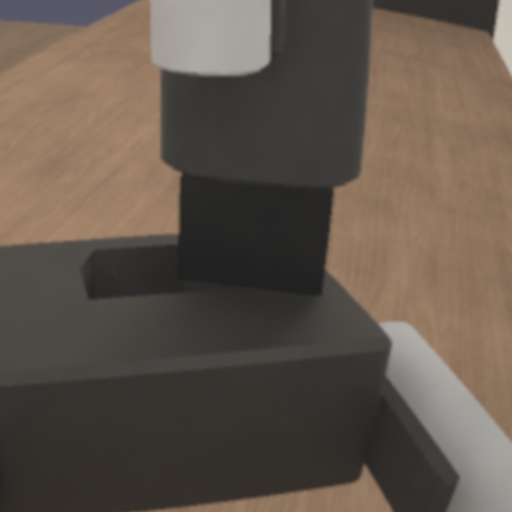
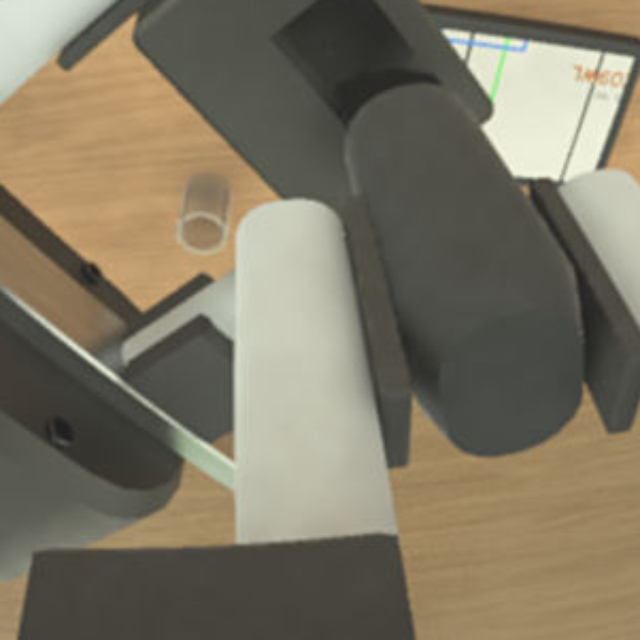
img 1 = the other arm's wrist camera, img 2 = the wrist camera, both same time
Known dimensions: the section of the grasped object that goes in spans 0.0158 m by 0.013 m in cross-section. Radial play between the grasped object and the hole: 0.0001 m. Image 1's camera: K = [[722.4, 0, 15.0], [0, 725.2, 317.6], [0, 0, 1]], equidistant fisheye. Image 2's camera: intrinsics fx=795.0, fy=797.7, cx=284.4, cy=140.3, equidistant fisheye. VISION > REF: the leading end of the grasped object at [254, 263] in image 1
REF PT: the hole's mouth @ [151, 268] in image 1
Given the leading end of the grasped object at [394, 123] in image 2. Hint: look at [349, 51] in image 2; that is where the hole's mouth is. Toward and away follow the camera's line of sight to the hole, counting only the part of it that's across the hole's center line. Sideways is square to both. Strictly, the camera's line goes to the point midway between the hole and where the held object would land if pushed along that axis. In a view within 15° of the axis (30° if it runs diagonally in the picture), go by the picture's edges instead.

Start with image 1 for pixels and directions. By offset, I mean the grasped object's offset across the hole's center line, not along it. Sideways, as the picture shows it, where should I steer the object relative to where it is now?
Further left

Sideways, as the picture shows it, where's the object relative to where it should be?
Too far right

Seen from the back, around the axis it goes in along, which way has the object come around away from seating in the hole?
Clockwise

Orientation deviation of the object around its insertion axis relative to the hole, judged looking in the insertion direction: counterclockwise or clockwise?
clockwise

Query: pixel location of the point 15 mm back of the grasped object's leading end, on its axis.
[262, 135]

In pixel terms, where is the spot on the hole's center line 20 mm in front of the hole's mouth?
[150, 91]

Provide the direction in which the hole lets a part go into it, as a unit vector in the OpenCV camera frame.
[0.07, 0.88, 0.46]

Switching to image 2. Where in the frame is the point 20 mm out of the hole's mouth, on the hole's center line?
[381, 118]

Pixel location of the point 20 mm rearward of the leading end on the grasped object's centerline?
[431, 202]

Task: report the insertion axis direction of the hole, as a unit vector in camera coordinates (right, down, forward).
[-0.09, -0.44, 0.89]

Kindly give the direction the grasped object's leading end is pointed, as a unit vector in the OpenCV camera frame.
[-0.08, -0.45, 0.89]

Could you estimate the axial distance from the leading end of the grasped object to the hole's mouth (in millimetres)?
0.3

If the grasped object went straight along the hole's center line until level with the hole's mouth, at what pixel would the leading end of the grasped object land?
[394, 122]

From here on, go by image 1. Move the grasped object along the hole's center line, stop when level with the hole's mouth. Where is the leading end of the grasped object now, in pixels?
[253, 266]

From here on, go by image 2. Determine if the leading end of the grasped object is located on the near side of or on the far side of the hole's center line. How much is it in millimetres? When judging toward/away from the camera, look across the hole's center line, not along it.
11.9 mm to the far side

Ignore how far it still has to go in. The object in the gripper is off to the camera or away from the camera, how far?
Away from the camera, 11.9 mm.

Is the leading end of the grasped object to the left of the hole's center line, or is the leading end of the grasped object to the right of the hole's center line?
Right
